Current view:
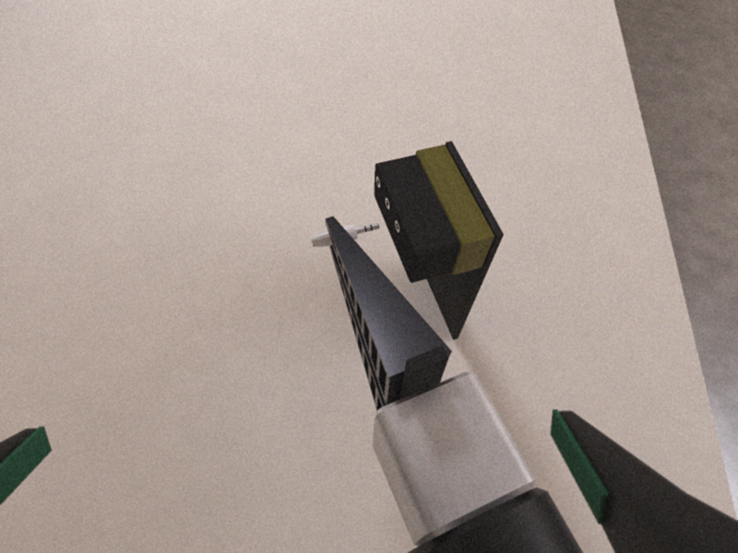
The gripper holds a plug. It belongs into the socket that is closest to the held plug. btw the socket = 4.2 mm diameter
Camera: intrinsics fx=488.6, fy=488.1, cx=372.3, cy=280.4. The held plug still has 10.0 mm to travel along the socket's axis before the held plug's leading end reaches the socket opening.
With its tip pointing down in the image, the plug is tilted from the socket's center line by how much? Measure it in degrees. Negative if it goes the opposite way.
0

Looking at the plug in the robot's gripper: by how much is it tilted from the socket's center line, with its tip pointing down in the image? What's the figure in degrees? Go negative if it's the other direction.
0

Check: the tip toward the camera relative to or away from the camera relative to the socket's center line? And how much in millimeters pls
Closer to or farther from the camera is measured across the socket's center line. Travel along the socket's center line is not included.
Can't tell exactly from this view: probably between 3.0 mm toward and 7.0 mm away. A closer look or another angle would help.

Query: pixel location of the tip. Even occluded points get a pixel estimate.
(378, 225)

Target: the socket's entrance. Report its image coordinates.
(397, 226)

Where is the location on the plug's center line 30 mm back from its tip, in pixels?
(328, 238)

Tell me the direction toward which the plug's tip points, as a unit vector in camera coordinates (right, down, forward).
[0.95, -0.25, 0.18]

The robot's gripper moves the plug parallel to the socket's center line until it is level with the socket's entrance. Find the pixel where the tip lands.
(395, 221)

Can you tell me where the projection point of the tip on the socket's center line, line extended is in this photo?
(380, 230)

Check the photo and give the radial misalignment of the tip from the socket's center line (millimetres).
3.4 mm

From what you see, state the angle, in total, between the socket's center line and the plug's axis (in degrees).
1°
